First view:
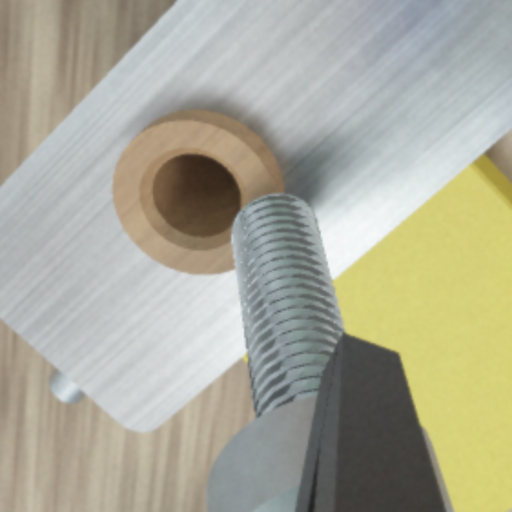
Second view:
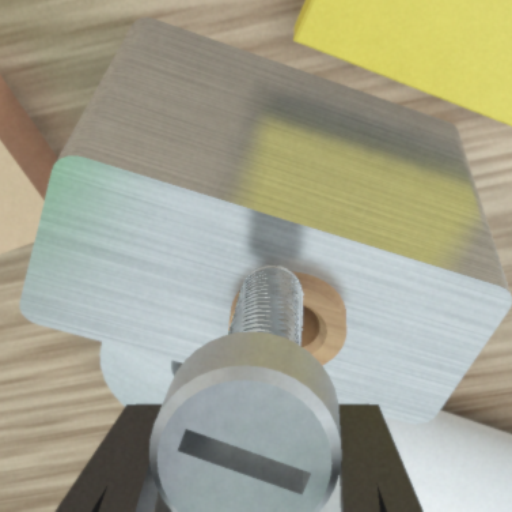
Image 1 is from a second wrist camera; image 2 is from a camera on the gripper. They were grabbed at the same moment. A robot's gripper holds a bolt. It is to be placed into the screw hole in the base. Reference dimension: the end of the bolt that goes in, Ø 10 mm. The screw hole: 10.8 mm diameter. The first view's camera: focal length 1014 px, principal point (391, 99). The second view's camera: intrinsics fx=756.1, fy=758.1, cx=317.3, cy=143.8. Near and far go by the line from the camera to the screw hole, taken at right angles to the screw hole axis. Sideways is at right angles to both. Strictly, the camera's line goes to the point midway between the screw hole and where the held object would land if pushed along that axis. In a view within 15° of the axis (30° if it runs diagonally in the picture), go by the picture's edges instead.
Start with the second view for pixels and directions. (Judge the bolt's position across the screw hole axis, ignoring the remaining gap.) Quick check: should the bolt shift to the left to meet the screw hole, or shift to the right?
It should shift to the right.

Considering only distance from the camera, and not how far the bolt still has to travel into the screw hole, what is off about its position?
It is too close to the camera

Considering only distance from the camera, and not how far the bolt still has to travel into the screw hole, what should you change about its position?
Move it farther from the camera

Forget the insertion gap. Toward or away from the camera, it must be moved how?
Away from the camera

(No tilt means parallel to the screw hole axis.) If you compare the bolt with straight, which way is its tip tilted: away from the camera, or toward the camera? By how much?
Away from the camera, 22 degrees
